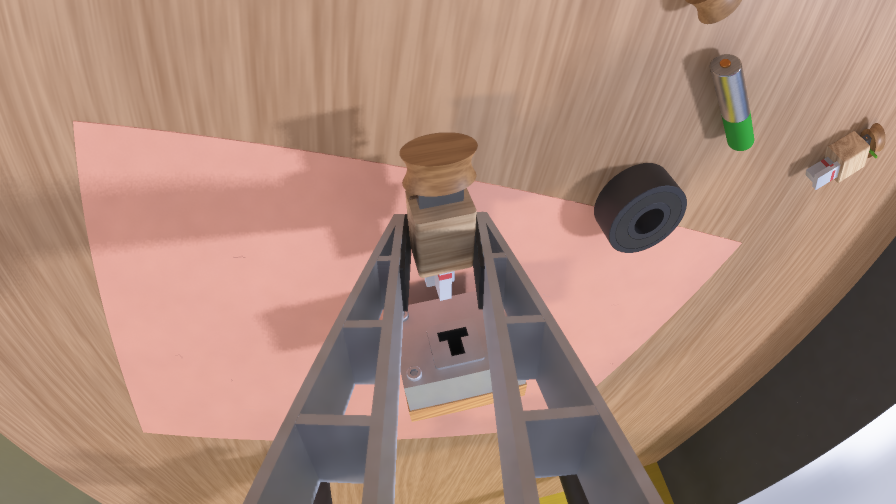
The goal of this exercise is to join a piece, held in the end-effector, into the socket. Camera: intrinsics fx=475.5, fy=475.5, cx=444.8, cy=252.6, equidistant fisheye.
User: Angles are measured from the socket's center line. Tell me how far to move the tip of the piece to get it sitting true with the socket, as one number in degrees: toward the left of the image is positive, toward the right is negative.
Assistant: -2°

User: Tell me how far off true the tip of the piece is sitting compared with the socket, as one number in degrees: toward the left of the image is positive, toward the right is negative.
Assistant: 2°

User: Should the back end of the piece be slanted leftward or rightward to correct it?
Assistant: It should be slanted leftward.

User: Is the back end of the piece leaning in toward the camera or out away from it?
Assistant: toward

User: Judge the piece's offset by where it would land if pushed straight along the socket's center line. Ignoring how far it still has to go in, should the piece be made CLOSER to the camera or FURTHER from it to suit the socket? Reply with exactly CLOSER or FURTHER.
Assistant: CLOSER

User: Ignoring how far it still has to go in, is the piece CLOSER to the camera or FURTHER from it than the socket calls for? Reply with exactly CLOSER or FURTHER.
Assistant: FURTHER

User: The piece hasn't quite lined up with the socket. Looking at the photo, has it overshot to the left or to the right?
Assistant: It has overshot to the left.
